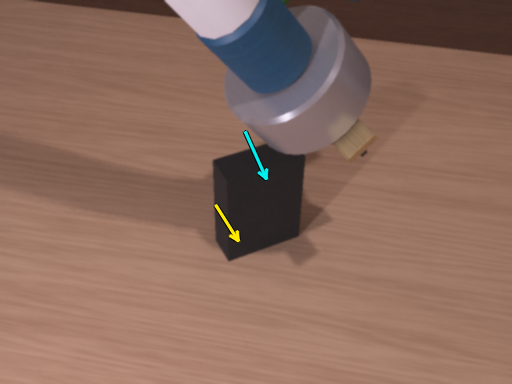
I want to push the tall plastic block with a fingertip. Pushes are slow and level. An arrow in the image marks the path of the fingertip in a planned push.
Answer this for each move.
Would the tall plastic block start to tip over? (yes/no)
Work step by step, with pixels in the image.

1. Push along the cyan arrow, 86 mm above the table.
Center of mass: [258, 200]
Path: [245, 132] to [266, 178]
The push is 86 mm up, and the edge of the base is 14 mm past the center of mass.
Tipping takes table friction over about 0.2, and most tables have more.
Answer: yes
